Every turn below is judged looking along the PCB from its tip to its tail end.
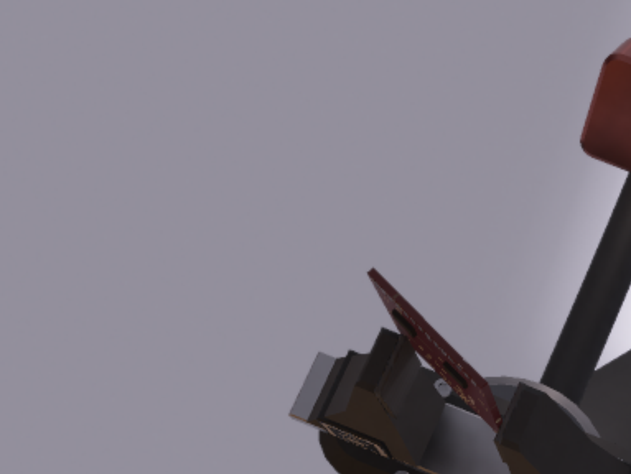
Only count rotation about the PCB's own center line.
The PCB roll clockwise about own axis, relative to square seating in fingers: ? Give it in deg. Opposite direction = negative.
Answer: 23.1
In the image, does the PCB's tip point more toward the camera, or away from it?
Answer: Toward
